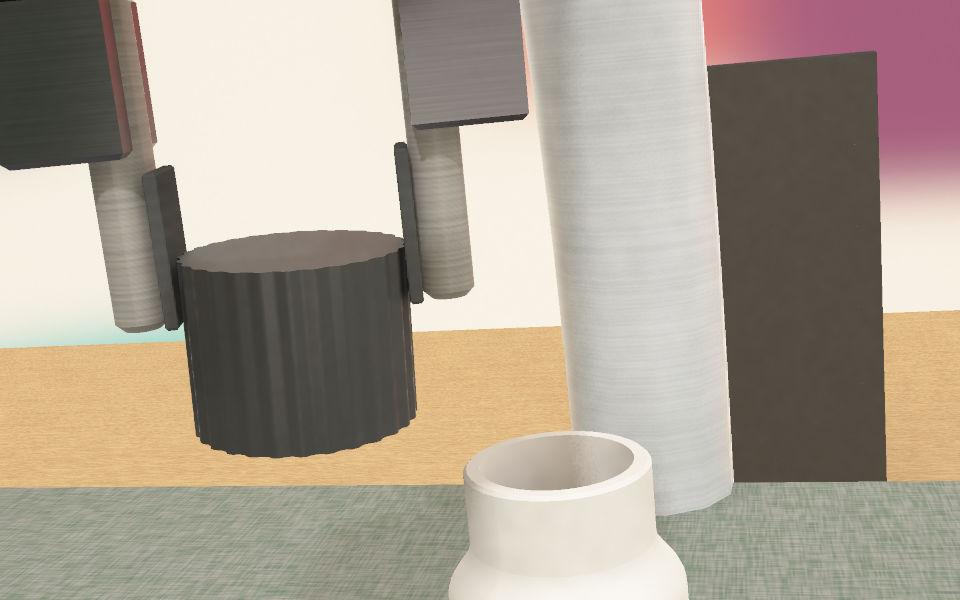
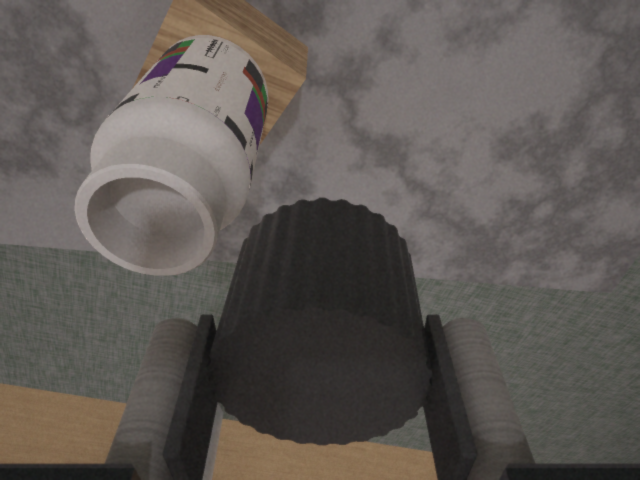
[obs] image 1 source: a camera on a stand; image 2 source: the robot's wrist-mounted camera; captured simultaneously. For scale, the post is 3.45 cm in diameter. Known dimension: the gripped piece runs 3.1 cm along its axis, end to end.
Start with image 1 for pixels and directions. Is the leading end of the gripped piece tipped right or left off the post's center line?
left
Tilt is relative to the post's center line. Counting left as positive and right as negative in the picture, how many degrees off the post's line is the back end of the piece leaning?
-3°
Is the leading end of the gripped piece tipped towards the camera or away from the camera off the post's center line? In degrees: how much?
away, 2 deg
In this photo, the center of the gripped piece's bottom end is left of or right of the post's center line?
left
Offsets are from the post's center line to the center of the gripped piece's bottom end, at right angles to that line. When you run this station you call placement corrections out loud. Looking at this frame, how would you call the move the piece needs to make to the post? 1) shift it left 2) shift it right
2
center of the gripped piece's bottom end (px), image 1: (307, 418)
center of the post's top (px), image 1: (556, 461)
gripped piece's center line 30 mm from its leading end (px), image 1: (293, 255)
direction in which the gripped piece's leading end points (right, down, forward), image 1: [0.05, 0.97, 0.22]
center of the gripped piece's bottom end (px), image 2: (324, 270)
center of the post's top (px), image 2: (146, 226)
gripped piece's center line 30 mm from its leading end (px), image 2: (318, 381)
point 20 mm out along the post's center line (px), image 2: (118, 283)
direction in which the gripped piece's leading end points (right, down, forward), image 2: [0.04, -0.60, 0.80]
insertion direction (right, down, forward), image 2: [0.00, -0.63, 0.78]
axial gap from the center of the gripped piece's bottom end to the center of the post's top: 12.4 mm
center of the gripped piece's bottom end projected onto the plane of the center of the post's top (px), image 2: (324, 237)
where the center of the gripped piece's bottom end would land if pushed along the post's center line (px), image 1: (316, 482)
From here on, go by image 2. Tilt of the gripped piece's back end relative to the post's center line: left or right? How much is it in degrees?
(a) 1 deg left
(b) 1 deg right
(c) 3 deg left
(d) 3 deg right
c
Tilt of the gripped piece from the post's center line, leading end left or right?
right
